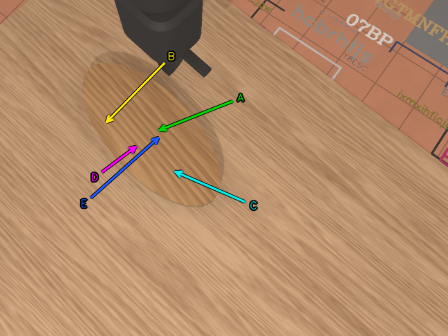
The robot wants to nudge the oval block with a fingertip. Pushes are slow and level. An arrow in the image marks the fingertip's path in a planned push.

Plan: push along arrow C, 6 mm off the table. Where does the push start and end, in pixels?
From (244, 201) to (175, 171)

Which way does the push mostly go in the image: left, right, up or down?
left

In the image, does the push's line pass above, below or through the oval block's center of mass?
Below it

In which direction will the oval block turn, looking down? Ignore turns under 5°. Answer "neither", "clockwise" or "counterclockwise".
clockwise
